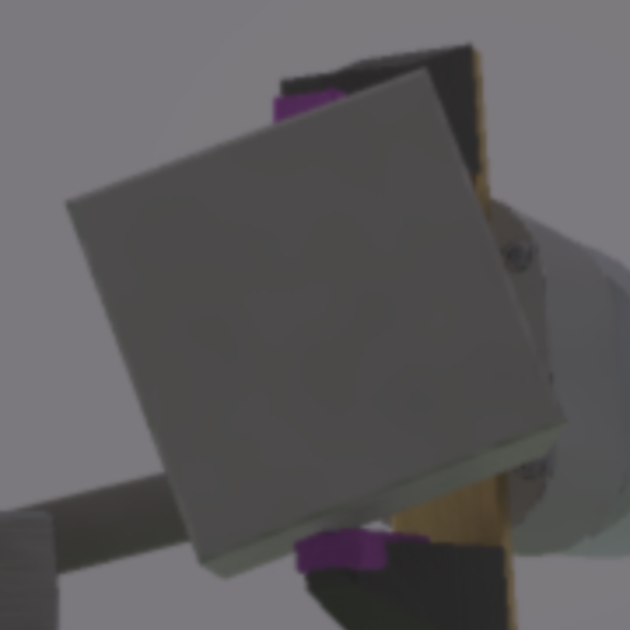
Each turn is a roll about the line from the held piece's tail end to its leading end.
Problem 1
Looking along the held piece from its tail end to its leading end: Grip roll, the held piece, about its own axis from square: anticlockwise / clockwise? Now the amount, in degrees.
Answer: 18° clockwise
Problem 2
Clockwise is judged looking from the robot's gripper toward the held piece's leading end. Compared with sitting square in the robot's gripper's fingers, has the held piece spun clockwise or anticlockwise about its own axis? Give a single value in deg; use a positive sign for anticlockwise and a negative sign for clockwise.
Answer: -18
